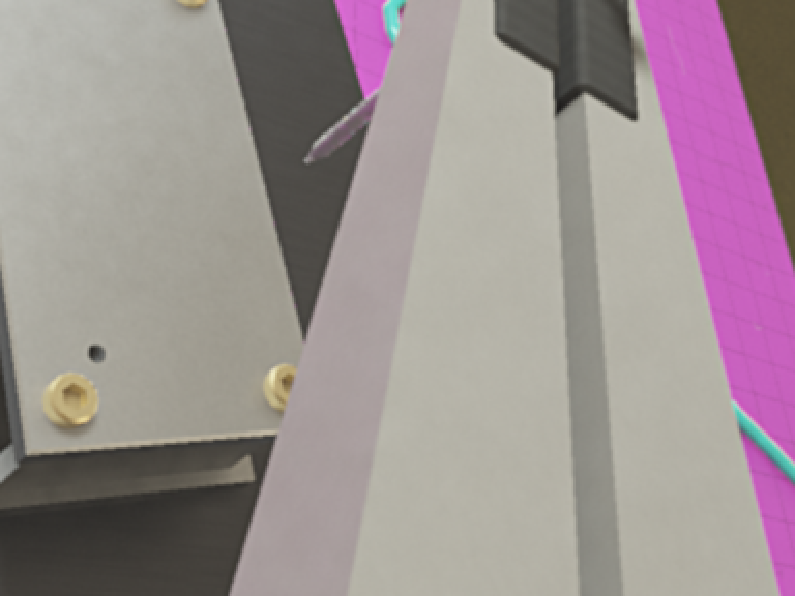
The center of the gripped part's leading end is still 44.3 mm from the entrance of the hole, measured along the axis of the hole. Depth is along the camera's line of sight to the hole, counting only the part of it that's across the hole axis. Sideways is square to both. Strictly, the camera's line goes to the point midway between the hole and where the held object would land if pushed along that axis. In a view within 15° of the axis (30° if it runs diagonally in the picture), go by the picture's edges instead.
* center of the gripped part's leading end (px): [306, 161]
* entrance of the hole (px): [96, 353]
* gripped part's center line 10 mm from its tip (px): [363, 113]
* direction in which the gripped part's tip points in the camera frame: [-0.65, 0.54, 0.54]
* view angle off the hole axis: 37 degrees
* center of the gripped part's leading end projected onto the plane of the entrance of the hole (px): [101, 348]
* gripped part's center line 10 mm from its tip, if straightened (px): [362, 110]
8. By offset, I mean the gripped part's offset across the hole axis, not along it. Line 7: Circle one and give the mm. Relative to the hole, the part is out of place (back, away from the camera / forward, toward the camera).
Back, away from the camera, 1 mm
